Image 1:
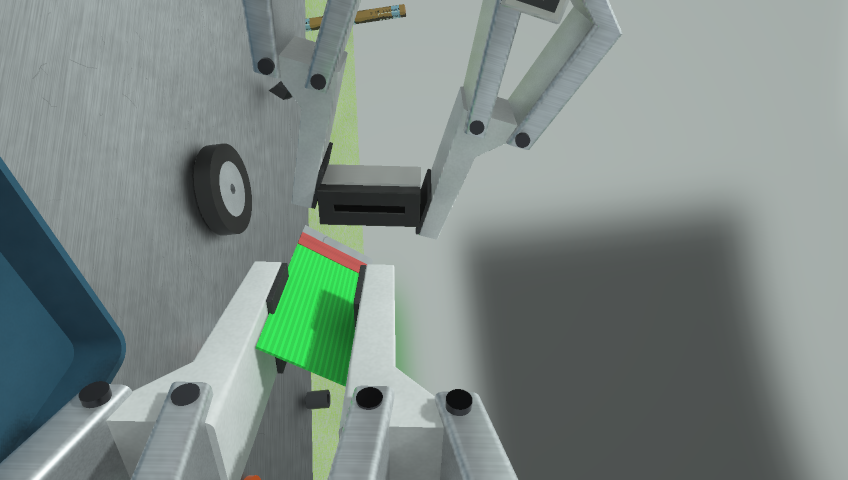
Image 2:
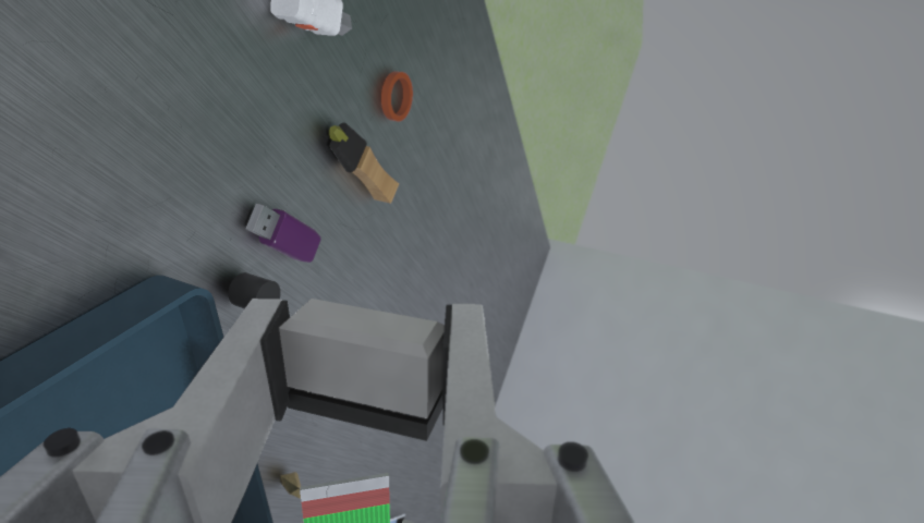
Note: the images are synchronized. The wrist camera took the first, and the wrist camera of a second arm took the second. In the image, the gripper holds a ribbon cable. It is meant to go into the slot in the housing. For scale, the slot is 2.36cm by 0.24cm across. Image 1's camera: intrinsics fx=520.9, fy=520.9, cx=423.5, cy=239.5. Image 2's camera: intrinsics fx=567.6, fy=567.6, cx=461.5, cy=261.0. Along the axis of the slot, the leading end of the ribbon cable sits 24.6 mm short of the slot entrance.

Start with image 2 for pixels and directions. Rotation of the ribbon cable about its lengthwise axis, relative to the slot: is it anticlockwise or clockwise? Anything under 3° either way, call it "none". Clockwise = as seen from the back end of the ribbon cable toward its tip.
clockwise

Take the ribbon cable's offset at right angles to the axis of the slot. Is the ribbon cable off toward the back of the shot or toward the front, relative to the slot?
Toward the back

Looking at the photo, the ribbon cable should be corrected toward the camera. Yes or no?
Yes

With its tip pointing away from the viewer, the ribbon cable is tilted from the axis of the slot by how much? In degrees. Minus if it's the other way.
0

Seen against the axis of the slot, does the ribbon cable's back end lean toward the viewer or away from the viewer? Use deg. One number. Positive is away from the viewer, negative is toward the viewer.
0

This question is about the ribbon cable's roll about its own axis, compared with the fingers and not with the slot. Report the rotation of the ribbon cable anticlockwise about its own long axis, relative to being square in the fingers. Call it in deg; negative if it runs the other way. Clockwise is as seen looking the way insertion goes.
-30
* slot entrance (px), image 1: [369, 209]
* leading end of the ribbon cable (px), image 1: [338, 243]
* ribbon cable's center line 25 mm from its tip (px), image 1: [324, 295]
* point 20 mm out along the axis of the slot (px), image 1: [363, 240]
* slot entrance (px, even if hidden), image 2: [367, 407]
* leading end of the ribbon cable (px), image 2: [345, 481]
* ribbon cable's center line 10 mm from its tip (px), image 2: [347, 509]
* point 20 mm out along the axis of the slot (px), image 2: [370, 470]
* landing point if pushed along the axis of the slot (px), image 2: [339, 404]
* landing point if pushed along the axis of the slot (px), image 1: [349, 205]

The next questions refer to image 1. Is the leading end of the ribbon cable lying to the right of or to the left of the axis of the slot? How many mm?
6.7 mm left
